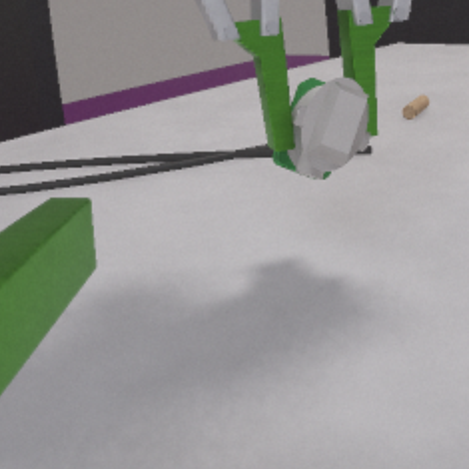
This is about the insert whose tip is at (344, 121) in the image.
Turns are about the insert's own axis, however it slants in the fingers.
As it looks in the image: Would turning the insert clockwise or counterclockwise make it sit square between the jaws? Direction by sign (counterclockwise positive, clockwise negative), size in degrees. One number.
29

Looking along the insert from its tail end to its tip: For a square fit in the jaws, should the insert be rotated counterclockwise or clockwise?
Clockwise

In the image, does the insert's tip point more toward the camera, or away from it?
Toward
